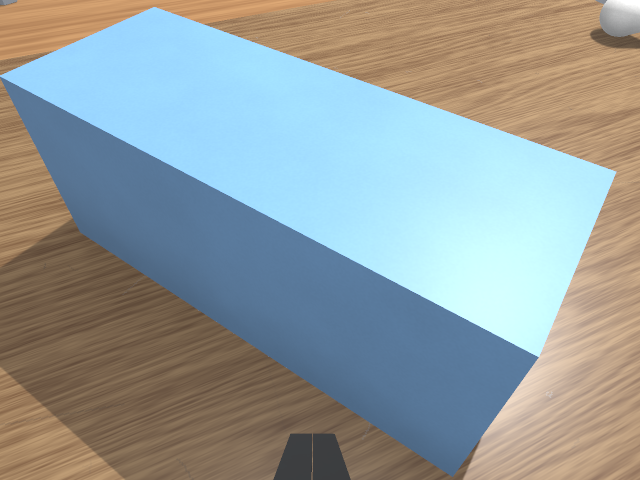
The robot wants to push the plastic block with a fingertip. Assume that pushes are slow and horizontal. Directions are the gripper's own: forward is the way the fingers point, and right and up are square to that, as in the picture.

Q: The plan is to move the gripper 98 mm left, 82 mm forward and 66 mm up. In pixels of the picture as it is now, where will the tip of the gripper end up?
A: (33, 132)

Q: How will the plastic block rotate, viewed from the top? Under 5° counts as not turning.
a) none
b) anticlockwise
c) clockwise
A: a
